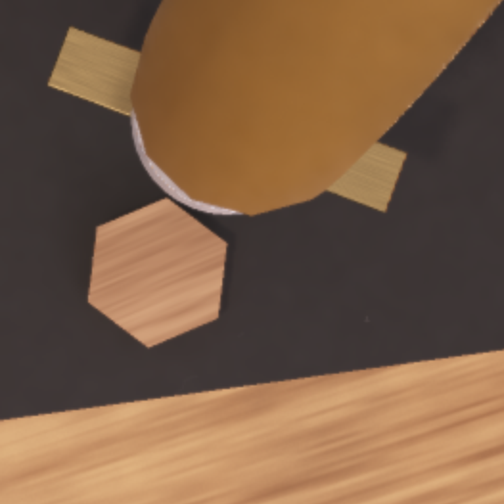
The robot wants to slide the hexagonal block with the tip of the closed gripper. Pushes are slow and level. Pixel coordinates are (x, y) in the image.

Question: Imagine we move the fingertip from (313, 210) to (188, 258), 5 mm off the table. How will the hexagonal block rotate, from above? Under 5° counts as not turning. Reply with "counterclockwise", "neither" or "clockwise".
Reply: neither
